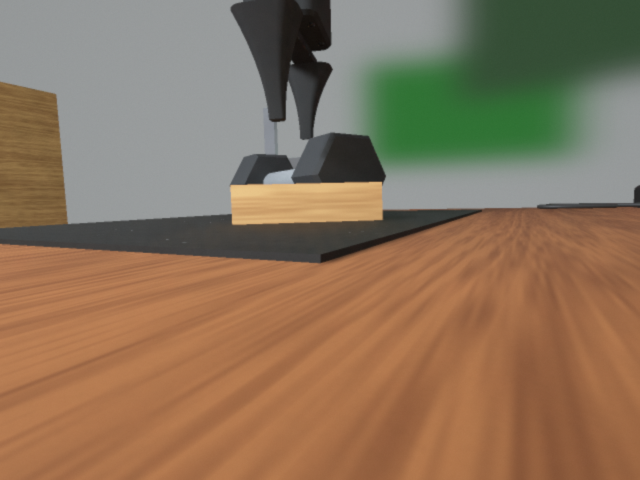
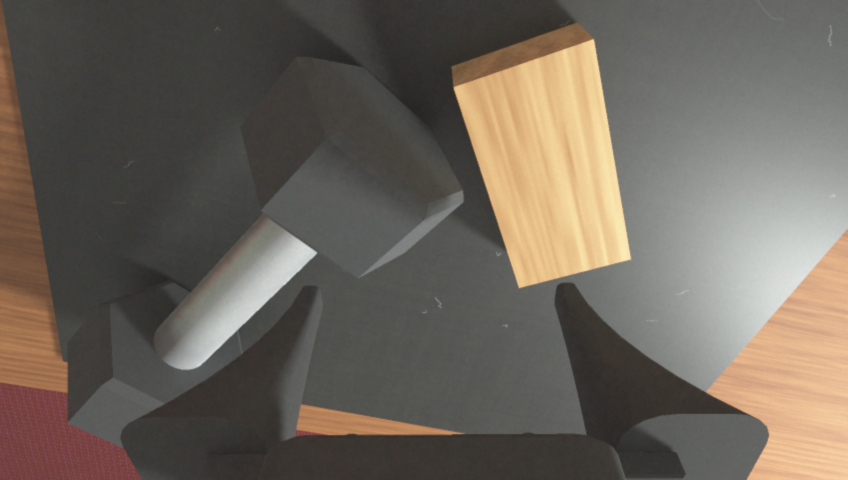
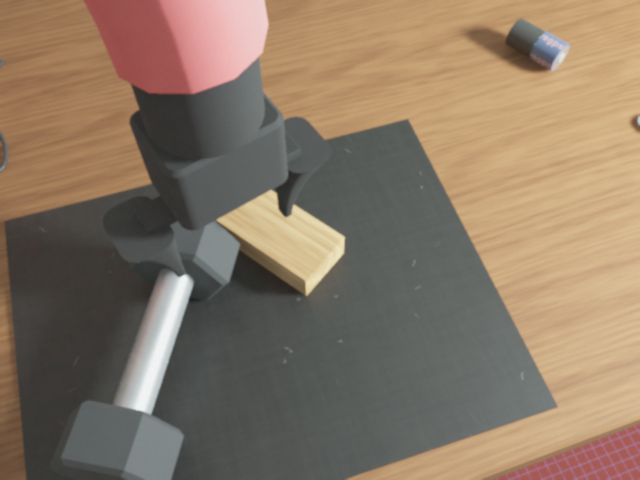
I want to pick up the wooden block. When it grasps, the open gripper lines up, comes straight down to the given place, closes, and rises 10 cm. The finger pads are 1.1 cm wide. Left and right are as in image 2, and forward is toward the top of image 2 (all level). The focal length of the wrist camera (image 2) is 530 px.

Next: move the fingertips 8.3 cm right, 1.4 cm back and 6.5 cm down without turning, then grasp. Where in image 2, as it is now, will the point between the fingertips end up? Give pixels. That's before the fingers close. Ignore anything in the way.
(629, 224)

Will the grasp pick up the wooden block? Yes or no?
No
